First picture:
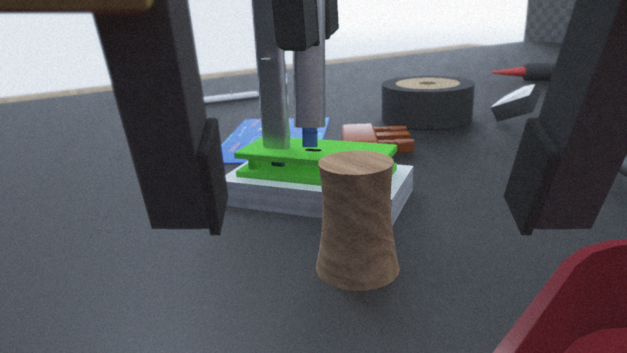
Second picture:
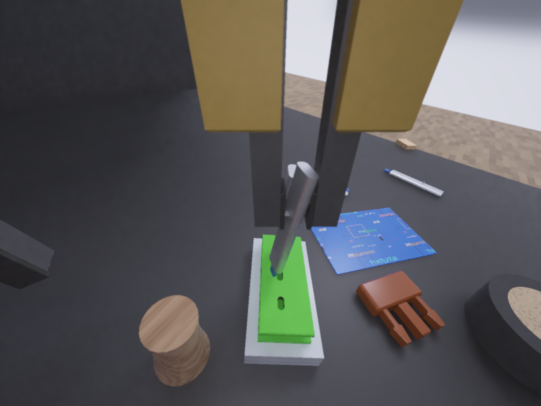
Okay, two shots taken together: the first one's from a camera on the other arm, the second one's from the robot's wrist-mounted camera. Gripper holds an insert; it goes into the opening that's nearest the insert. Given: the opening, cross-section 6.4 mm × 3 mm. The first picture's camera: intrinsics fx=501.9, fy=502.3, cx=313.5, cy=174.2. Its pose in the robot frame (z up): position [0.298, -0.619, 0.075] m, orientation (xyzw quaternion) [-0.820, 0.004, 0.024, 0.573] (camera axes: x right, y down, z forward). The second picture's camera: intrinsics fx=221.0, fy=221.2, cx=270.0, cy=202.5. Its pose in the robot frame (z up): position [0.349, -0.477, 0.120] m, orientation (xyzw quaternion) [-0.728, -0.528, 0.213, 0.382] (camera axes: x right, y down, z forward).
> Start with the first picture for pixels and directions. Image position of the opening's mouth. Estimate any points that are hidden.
(313, 150)
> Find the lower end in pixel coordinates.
(310, 146)
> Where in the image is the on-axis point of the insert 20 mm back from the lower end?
(309, 91)
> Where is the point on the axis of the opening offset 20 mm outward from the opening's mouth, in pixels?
(310, 97)
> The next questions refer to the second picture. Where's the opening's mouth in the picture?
(279, 274)
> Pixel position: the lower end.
(273, 272)
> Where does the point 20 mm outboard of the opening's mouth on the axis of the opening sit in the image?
(285, 250)
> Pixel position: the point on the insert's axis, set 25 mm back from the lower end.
(283, 240)
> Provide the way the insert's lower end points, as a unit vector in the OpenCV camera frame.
[-0.19, 0.77, 0.61]
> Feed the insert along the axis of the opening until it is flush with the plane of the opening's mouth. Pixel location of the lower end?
(272, 275)
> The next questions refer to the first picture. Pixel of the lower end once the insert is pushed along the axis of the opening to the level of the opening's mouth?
(310, 153)
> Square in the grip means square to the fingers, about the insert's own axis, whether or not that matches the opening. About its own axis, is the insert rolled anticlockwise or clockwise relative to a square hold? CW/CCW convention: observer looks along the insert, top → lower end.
Anticlockwise
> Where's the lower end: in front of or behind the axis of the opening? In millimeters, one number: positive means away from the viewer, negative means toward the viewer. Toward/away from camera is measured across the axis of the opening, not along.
-3.7
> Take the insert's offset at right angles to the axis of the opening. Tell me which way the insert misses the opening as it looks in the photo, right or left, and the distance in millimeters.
Left, 1.1 millimeters
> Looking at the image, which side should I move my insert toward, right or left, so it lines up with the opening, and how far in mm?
Right, 1.1 mm
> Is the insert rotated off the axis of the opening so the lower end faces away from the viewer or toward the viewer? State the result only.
Toward
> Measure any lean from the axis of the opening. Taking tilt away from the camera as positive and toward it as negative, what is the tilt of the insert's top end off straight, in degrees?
+5°
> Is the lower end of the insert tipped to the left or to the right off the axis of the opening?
Left
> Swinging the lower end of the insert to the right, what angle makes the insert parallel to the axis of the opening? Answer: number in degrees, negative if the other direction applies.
2
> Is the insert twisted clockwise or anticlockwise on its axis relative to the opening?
Anticlockwise
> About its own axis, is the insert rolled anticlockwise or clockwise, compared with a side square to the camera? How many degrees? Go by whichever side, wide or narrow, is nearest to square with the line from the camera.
Can't tell exactly from this view: somewhere between 18 degrees clockwise and 13 degrees anticlockwise. I'd look again from closer, or from another side.
